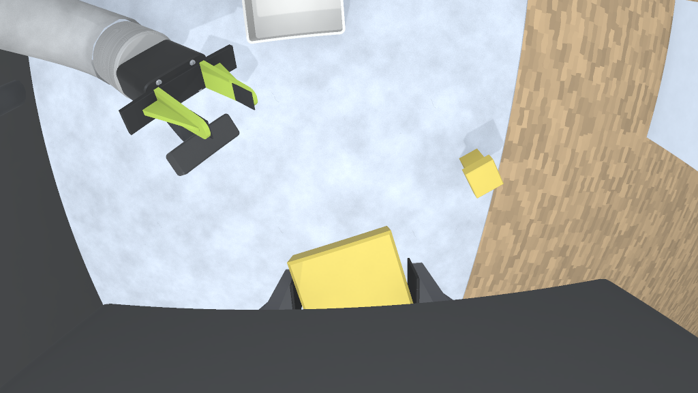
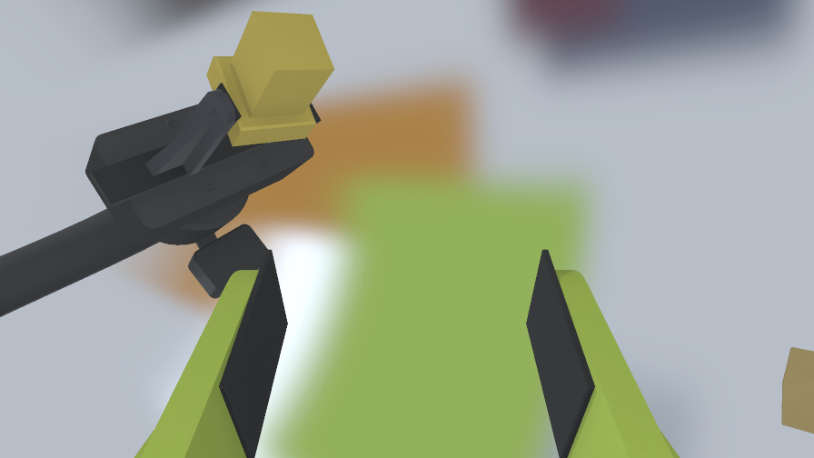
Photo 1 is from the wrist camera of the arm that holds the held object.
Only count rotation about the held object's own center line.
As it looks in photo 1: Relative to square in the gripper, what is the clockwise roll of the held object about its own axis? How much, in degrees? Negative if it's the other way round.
-15
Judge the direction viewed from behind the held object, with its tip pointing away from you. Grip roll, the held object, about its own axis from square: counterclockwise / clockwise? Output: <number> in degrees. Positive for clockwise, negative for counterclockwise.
-15
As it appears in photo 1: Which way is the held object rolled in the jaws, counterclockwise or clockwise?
counterclockwise
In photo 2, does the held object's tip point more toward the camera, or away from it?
toward
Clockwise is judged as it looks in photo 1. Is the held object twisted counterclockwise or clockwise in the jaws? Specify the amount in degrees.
counterclockwise, 15 degrees
